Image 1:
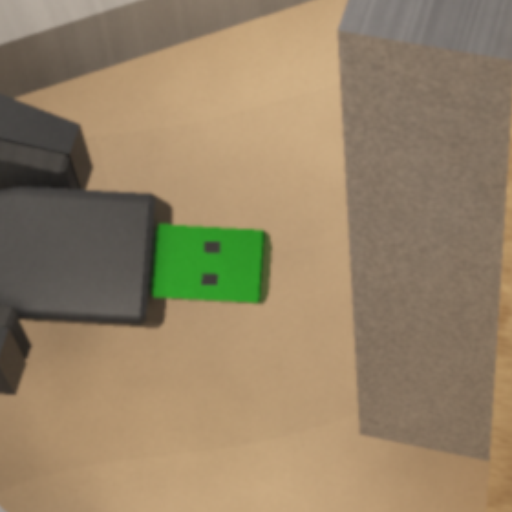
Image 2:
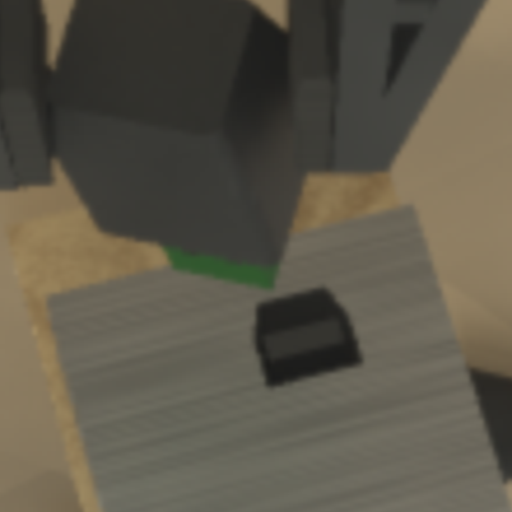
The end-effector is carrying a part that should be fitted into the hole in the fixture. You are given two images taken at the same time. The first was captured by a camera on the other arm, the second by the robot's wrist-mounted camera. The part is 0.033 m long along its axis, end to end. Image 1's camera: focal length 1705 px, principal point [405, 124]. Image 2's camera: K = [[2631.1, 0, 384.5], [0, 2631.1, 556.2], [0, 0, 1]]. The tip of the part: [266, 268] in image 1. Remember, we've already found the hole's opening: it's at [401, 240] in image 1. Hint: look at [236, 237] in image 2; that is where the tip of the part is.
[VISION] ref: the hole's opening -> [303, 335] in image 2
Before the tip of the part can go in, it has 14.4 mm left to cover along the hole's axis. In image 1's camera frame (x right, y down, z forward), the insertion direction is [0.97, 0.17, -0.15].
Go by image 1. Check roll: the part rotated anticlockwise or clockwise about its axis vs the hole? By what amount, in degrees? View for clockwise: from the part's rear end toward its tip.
clockwise, 31°
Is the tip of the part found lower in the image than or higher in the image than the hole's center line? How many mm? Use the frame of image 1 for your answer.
lower, 6 mm
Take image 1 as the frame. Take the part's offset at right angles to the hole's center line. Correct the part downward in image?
No
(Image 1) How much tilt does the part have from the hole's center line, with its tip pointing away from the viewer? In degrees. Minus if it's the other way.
5
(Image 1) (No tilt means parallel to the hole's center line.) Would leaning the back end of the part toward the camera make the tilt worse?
Yes
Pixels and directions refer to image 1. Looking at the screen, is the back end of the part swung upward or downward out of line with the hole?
downward
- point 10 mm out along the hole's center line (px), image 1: [313, 224]
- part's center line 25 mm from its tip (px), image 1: [45, 256]
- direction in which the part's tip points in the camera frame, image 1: [1.00, 0.05, -0.05]
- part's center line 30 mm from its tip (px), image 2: [159, 71]
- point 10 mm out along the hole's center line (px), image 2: [305, 287]
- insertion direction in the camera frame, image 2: [-0.04, 0.30, 0.95]
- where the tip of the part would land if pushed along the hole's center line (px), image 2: [238, 309]
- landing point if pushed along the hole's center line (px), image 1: [392, 292]
